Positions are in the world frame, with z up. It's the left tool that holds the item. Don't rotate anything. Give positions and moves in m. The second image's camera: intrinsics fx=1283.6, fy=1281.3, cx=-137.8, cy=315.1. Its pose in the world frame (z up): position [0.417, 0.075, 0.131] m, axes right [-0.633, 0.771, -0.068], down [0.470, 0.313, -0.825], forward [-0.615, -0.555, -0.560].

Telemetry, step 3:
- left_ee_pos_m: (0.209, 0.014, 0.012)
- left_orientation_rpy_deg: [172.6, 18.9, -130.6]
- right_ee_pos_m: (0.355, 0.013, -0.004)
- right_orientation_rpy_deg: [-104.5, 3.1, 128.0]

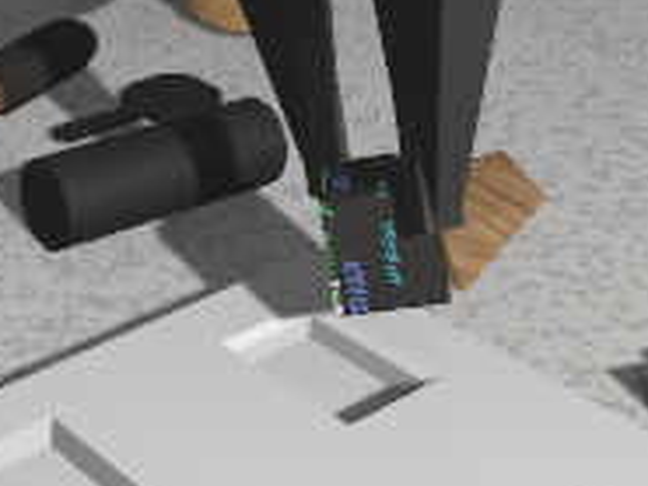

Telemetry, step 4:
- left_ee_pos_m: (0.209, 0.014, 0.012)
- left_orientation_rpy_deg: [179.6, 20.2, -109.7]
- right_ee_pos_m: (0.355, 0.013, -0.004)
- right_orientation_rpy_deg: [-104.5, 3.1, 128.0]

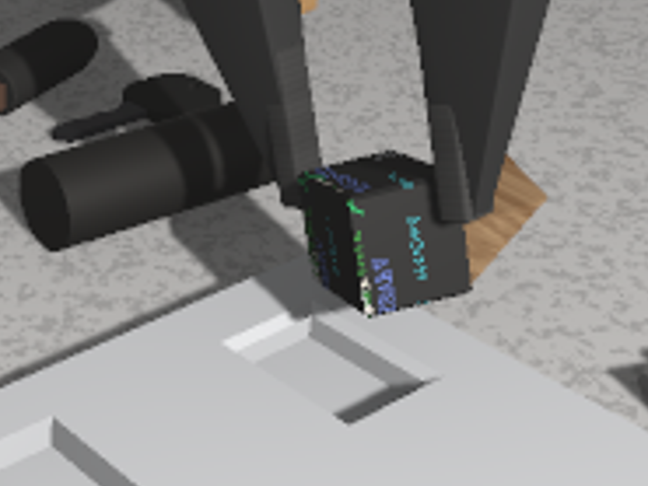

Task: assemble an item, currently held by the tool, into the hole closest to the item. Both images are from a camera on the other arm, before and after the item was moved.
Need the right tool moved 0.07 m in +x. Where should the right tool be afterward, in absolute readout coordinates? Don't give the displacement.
(0.425, 0.013, -0.004)
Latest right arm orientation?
[-104.5, 3.1, 128.0]
